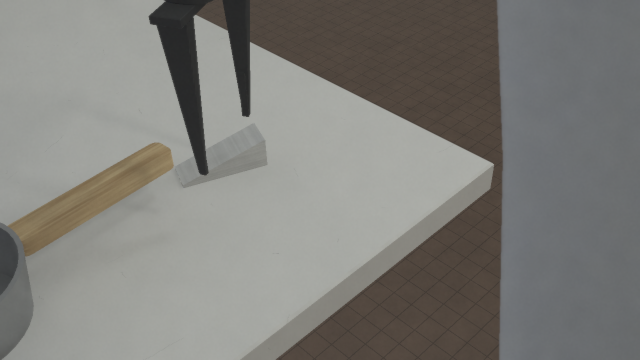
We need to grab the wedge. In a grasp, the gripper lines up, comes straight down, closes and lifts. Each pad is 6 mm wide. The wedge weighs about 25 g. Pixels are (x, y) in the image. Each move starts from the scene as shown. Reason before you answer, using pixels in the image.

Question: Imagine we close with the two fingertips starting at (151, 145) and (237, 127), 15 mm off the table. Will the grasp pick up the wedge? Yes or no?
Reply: Way in: clear.
Between the pads: nothing. They close 11 mm to the side of it.
Answer: No

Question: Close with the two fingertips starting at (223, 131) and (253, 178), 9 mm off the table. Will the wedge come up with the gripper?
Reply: Way in: clear.
The fingers overlap it by 11 mm from their tips.
Width at the pads: 26 mm
Once gripped, the pads press on it head-on.
Weight: about 25 g
Center of mass: (231, 155), 6 mm horizontally from the middle of where it's gripped
The pads can hold that.
Answer: Yes

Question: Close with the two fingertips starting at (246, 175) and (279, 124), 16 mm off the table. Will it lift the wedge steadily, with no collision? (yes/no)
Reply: Way in: clear.
The fingers overlap it by 10 mm from their tips.
They meet a corner or a slope.
That's too steep for friction to hold.
Answer: no

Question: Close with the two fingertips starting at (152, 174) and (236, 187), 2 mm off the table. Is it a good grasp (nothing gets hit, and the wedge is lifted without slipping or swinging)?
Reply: Way in: clear.
The fingers overlap it by 6 mm from their tips.
They meet a corner or a slope.
That's too steep for friction to hold.
Answer: No.

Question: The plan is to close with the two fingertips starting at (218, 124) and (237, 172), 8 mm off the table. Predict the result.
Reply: Way in: clear.
The fingers overlap it by 11 mm from their tips.
Width at the pads: 26 mm
Once gripped, the pads press on it head-on.
Weight: about 25 g
Center of mass: (231, 155), 1 mm horizontally from the middle of where it's gripped
The pads can hold that.
Answer: It's held firmly, and lifts cleanly.

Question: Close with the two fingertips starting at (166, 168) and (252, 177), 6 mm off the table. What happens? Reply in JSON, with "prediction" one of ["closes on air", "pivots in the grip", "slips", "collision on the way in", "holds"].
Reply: Way in: clear.
The fingers overlap it by 6 mm from their tips.
They meet a corner or a slope.
That's too steep for friction to hold.
Answer: {"prediction": "slips"}
